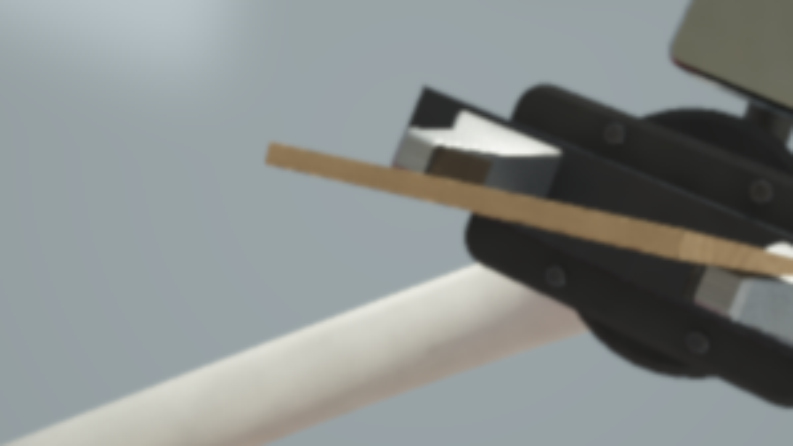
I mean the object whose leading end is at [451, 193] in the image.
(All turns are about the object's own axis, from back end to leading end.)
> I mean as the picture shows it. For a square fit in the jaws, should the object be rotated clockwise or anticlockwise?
Clockwise
